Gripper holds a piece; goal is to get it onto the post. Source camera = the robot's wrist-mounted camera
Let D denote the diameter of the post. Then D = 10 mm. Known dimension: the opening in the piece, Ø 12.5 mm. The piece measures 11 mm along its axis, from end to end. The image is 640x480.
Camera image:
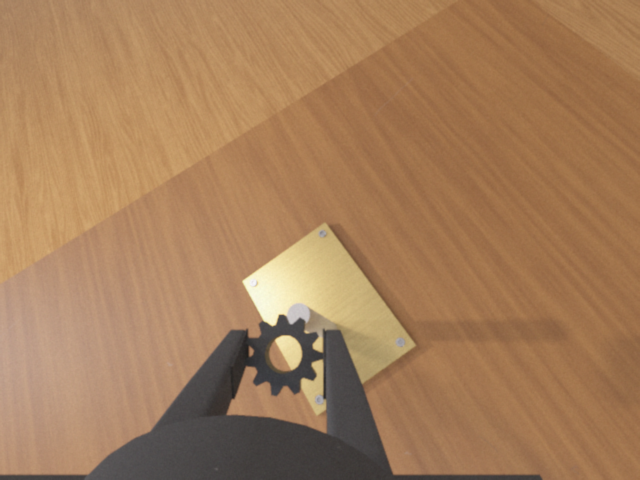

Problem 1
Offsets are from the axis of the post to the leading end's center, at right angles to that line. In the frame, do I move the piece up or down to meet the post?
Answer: up
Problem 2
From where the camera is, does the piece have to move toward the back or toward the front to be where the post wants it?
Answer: back
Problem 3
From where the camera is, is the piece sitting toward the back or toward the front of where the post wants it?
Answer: front
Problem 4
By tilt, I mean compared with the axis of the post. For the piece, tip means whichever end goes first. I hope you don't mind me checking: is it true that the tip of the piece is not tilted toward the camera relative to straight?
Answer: Yes
